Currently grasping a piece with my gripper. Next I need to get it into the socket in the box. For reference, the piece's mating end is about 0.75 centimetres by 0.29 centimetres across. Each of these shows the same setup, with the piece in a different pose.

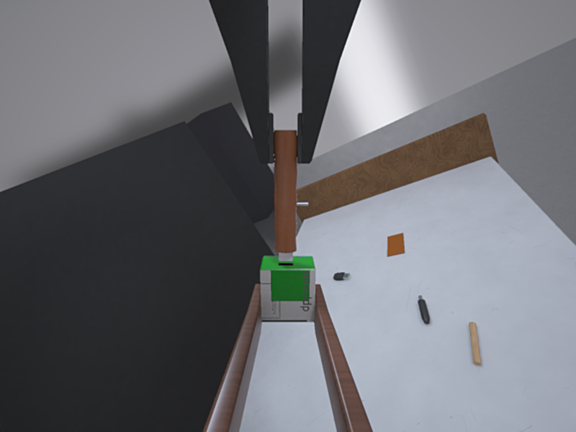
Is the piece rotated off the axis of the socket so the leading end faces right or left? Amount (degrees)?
0°

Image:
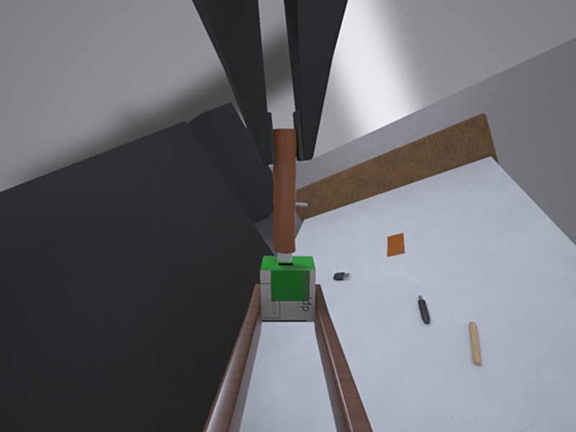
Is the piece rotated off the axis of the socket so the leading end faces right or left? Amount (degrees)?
0°

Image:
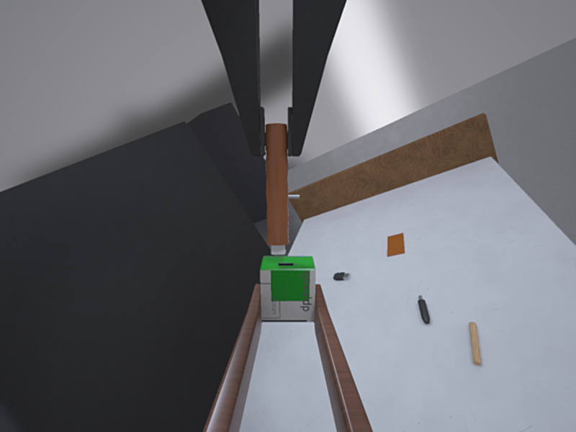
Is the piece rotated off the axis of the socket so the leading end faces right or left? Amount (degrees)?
0°

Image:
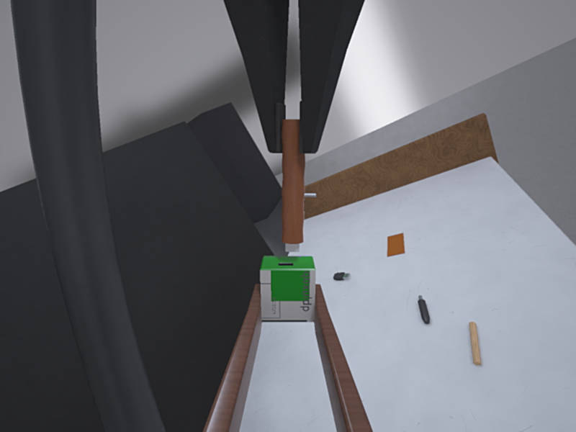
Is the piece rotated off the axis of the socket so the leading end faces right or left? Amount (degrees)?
0°

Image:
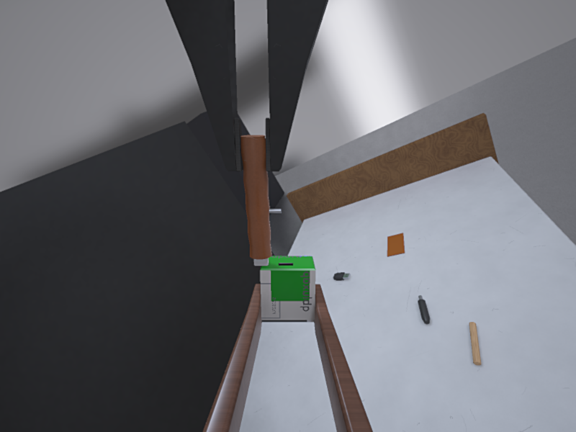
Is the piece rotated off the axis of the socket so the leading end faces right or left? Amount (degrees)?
right, 1°

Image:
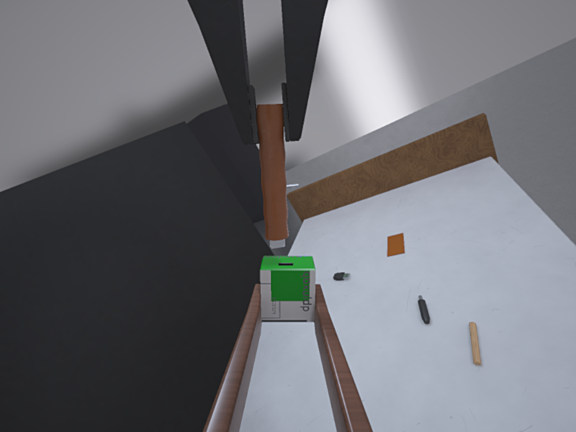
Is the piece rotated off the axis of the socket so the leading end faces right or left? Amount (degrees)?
right, 2°

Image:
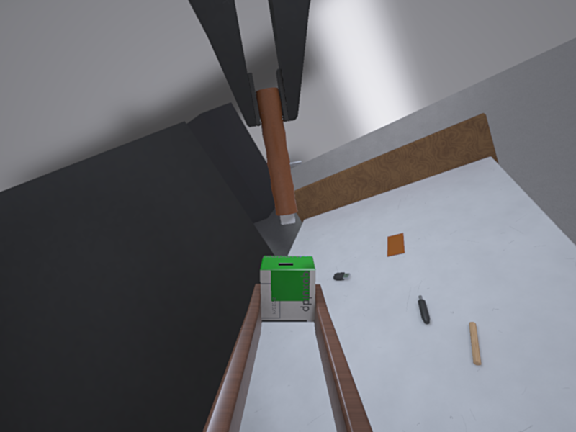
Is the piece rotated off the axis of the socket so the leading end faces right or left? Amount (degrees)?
right, 9°

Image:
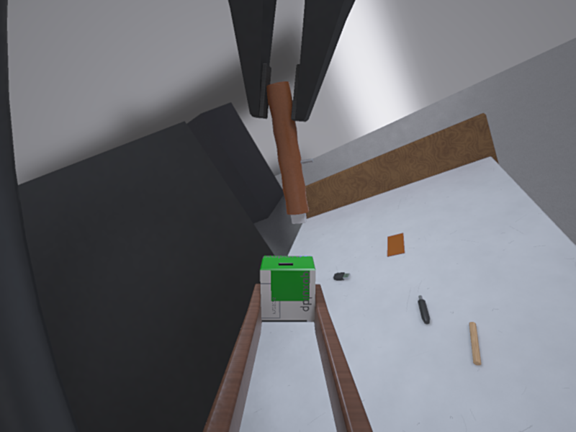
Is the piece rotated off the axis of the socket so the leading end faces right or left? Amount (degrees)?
right, 9°
